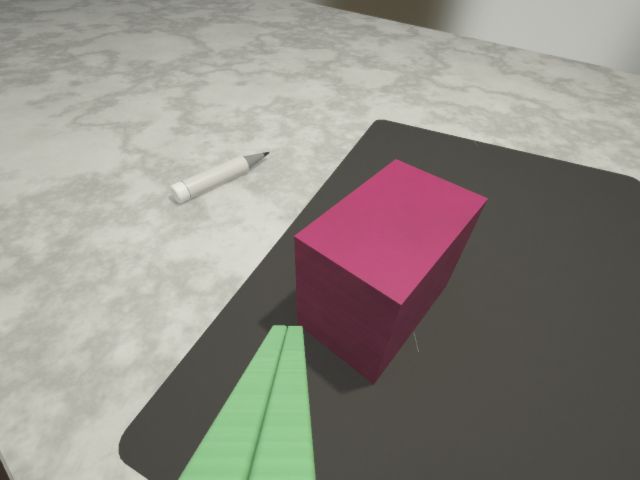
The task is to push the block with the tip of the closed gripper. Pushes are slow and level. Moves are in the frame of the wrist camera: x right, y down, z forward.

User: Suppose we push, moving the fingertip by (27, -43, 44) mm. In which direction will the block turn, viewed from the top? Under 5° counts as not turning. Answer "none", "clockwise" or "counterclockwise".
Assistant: clockwise

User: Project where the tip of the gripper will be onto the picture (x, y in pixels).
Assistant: (343, 240)

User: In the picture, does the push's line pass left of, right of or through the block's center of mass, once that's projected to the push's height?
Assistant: Left of it
